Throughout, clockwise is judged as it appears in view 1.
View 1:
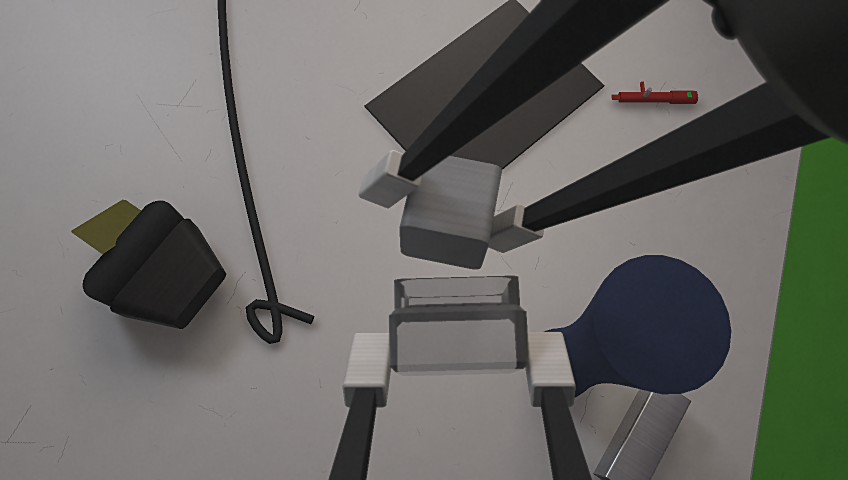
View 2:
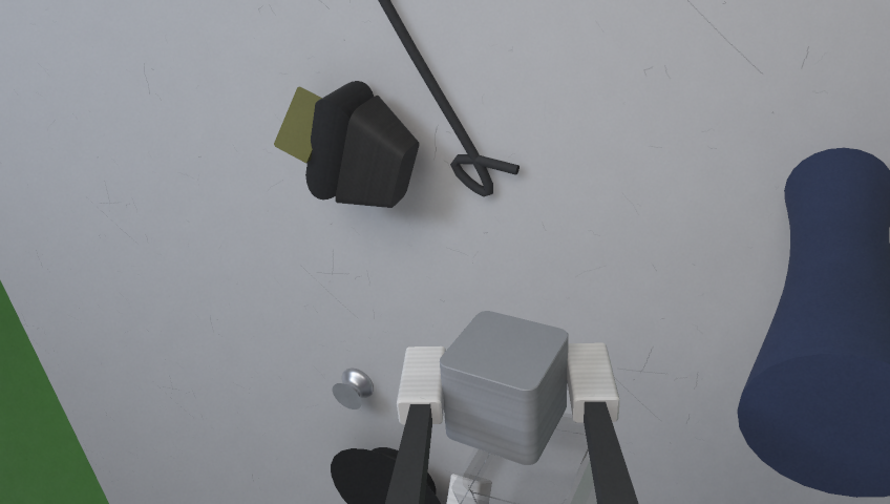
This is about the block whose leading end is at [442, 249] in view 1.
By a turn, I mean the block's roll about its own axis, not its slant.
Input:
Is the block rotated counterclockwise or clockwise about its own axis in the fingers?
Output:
Counterclockwise
